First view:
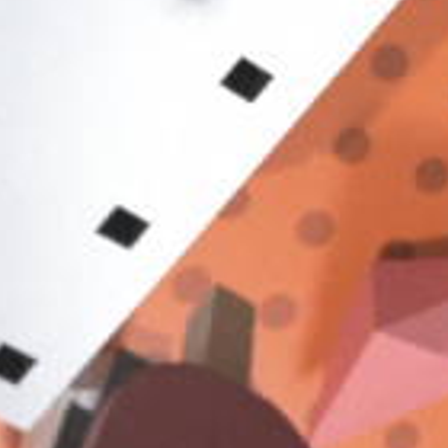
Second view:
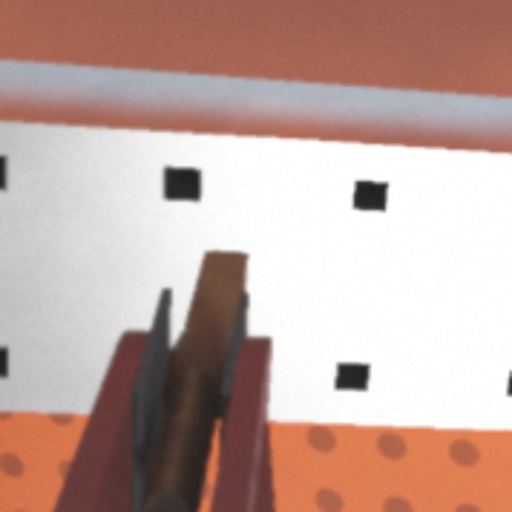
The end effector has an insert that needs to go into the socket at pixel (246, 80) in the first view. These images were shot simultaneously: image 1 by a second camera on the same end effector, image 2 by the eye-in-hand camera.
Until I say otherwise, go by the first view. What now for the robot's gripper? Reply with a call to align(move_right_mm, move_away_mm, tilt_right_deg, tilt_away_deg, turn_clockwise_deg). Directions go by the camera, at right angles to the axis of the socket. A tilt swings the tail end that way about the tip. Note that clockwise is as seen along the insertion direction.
align(-0.1, -11.5, 0, 0, 0)
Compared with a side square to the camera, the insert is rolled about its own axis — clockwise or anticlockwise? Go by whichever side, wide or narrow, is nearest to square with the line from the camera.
Clockwise
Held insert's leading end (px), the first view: (222, 299)
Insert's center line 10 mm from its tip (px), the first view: (215, 360)
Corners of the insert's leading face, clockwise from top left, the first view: (218, 282), (244, 296), (226, 316), (201, 303)
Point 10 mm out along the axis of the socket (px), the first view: (242, 120)
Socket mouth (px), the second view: (182, 184)
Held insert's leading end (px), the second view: (228, 261)
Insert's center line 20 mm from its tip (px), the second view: (204, 362)
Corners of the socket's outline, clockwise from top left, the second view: (163, 165), (203, 168), (201, 202), (162, 200)
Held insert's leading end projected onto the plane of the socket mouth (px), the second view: (253, 153)
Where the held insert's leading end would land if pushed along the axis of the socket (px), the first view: (238, 157)
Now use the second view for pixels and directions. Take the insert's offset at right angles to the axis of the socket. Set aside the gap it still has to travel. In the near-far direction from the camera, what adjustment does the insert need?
Move it farther from the camera.
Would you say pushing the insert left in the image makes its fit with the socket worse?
No
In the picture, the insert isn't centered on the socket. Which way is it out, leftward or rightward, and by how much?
Rightward, 9 mm
